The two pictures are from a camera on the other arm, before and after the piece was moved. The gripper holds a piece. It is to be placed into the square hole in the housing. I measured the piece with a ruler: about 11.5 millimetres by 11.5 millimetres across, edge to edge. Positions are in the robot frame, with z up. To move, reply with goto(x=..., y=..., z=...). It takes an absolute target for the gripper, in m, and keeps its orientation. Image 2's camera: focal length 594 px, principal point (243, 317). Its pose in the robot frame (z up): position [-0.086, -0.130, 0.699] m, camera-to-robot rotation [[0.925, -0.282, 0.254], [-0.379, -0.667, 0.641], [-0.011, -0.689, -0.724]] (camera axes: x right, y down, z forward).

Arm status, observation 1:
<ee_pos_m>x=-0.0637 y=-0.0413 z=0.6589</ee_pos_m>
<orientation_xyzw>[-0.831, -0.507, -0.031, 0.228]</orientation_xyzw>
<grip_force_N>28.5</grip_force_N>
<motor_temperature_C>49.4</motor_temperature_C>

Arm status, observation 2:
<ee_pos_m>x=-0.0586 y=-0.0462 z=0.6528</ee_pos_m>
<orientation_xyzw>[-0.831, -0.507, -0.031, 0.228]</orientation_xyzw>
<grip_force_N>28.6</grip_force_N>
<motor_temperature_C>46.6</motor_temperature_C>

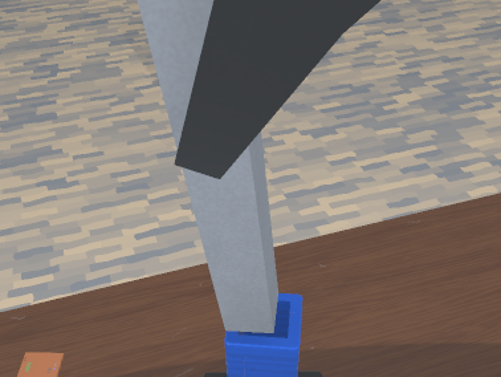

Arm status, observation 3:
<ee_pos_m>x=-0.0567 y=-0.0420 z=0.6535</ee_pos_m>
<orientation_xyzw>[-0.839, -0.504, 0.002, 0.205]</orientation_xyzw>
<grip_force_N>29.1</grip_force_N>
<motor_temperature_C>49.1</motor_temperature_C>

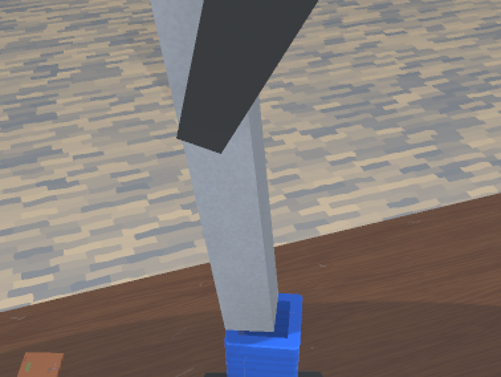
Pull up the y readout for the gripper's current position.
-0.0420 m
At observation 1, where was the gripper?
x=-0.0637 y=-0.0413 z=0.6589
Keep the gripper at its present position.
goto(x=-0.0567, y=-0.0420, z=0.6535)
